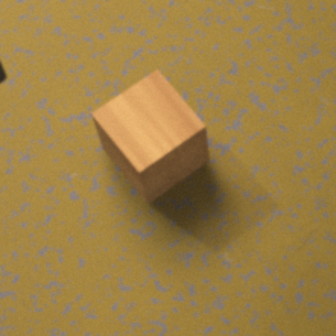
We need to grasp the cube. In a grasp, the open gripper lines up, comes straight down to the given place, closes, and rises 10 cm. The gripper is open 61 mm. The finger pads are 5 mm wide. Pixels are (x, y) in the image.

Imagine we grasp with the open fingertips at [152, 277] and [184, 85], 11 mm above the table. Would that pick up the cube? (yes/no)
no
